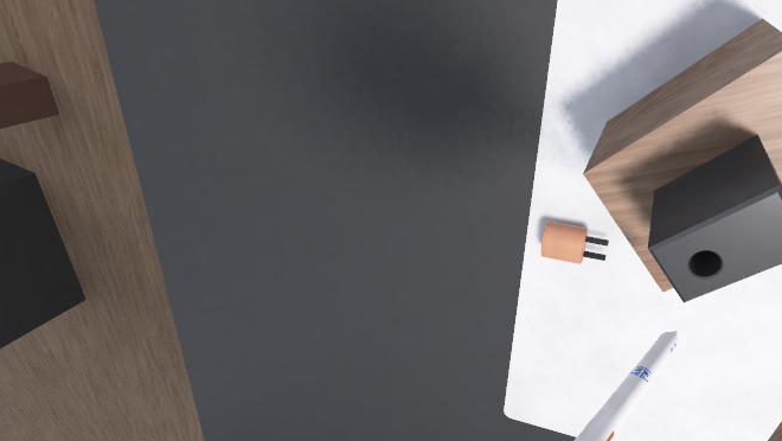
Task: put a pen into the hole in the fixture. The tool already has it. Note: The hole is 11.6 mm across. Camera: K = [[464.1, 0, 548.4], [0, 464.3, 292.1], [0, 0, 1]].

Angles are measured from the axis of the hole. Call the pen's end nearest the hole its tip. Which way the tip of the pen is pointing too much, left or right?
It points too much to the right.

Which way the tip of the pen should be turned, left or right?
It should be turned to the left.

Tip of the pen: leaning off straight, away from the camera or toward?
Away

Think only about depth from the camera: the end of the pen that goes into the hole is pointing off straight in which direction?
Away from the camera

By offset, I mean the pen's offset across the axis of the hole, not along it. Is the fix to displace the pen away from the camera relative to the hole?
No

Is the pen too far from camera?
Yes

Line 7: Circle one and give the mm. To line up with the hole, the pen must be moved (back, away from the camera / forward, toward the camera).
Forward, toward the camera, 29.3 mm

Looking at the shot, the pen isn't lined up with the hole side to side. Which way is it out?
Left
